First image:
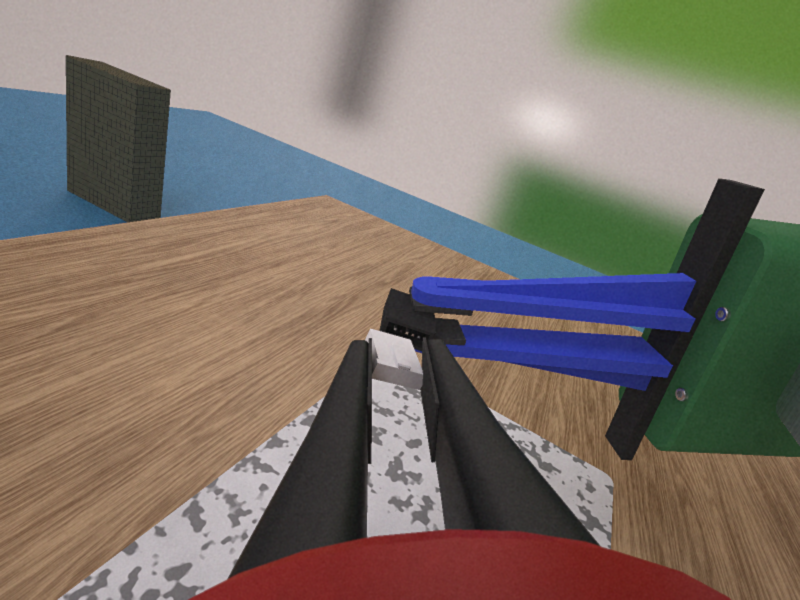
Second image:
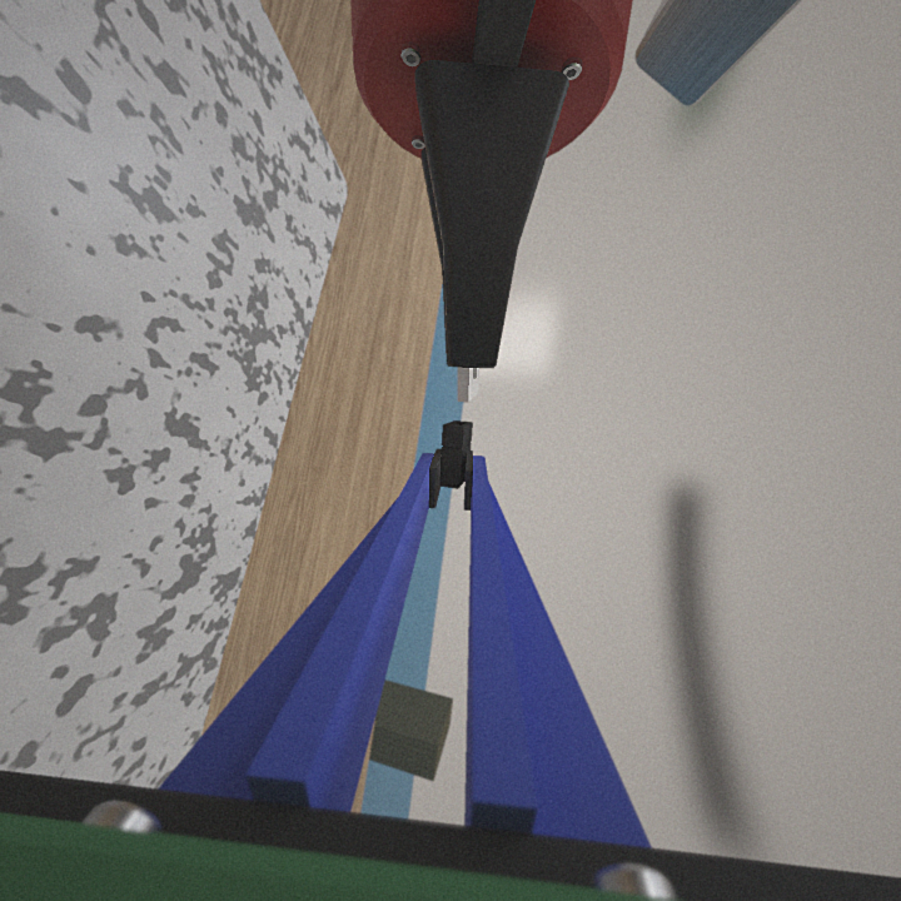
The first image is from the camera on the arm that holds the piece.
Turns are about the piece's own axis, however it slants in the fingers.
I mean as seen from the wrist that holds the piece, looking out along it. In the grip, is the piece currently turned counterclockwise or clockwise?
Clockwise

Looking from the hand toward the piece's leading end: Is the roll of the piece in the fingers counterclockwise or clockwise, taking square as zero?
Clockwise
